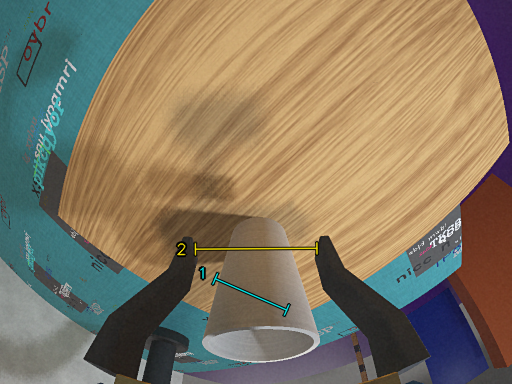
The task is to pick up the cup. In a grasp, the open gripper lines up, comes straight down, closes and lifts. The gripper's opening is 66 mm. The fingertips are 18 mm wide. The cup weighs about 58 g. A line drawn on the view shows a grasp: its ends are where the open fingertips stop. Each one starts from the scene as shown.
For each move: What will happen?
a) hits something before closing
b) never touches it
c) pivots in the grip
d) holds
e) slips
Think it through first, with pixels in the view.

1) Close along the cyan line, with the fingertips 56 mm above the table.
Open fingertips: (215, 278) and (286, 310)
Way in: a finger hits the cup at (212, 331).
Answer: a

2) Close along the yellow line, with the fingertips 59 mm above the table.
Open fingertips: (195, 249) and (316, 248)
Way in: clear.
Between the pads: nothing. They close 3 mm to the side of it.
Answer: b
